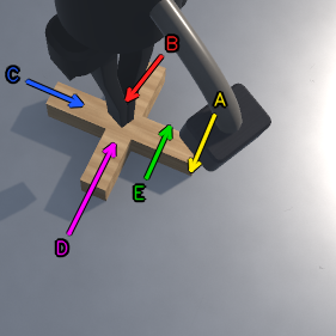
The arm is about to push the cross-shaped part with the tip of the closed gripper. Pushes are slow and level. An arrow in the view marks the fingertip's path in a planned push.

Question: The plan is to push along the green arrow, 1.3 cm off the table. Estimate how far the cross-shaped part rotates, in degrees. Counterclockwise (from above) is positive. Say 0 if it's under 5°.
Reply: 29
